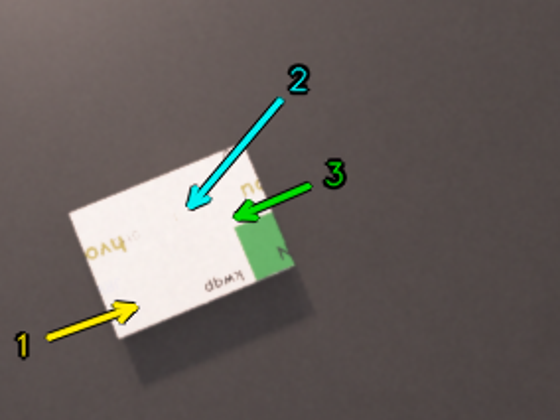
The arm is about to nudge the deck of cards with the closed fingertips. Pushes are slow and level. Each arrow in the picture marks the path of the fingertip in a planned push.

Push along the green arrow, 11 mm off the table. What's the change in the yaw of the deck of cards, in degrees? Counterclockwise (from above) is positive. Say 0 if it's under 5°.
0
